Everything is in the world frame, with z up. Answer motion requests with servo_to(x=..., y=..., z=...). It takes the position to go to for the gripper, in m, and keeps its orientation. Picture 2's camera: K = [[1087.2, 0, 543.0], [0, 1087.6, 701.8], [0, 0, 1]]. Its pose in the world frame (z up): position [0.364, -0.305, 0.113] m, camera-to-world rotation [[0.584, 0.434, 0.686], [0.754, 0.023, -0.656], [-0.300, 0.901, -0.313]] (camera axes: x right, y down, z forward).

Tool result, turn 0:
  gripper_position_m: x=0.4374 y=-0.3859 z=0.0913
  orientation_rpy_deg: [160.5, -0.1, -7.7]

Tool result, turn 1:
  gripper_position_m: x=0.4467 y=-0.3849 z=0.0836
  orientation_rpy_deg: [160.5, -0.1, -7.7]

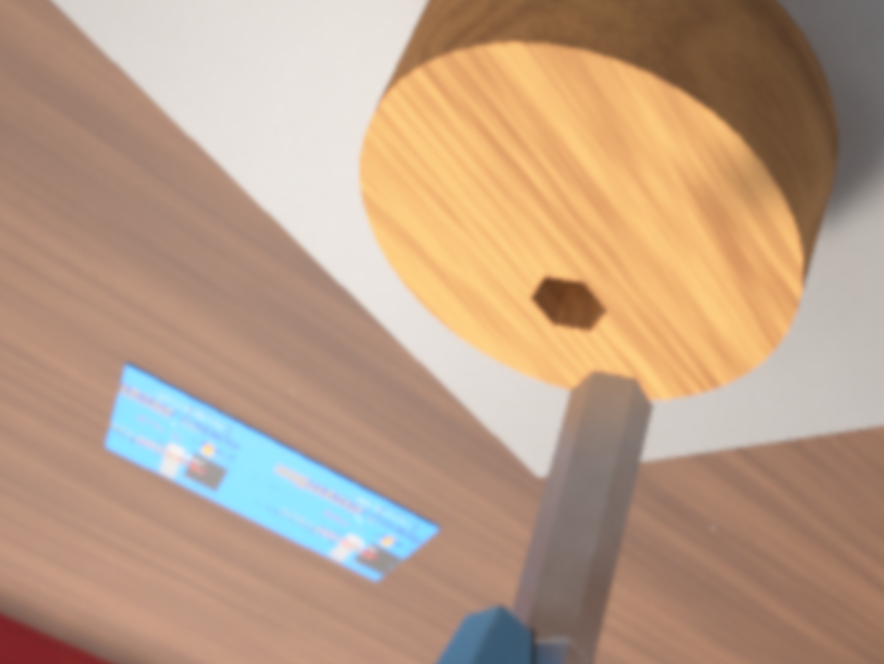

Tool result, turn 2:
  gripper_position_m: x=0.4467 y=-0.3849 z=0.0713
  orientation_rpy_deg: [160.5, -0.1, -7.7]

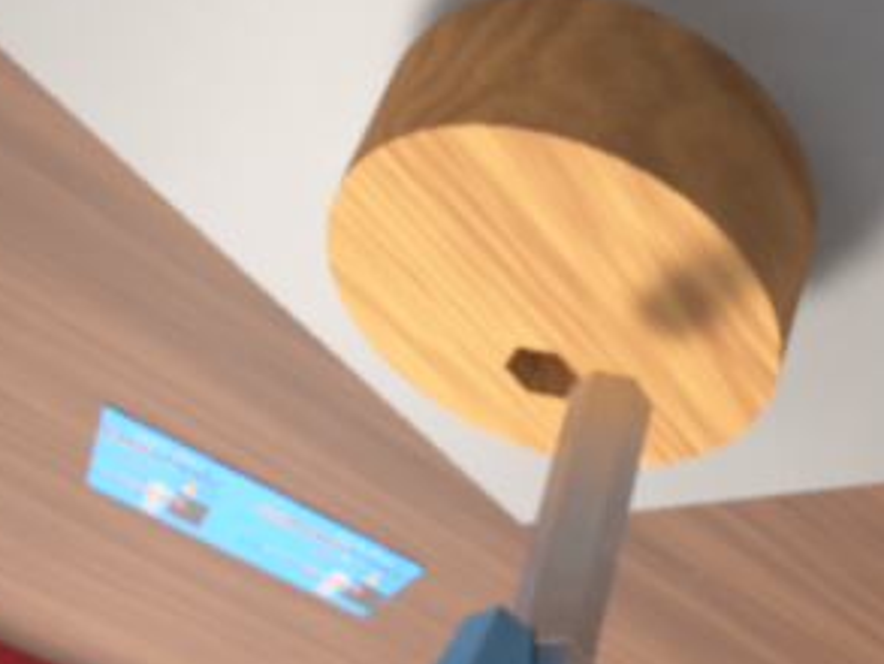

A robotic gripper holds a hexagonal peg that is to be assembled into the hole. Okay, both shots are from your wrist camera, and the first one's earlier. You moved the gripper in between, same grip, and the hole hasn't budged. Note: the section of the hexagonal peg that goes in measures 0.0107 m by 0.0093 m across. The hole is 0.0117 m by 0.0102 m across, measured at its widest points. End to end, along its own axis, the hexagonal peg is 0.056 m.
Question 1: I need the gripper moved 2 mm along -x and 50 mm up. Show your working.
Now at x=0.4467 y=-0.3849 z=0.0713
Move by x=-0.0020 y=0.0000 z=0.0500
x: 0.4467 - 0.0020 = 0.4447
y: -0.3849 + 0.0000 = -0.3849
z: 0.0713 + 0.0500 = 0.1213
=> servo_to(x=0.4447, y=-0.3849, z=0.1213)
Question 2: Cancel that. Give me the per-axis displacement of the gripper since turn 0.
x=0.0093 y=0.0010 z=-0.0200
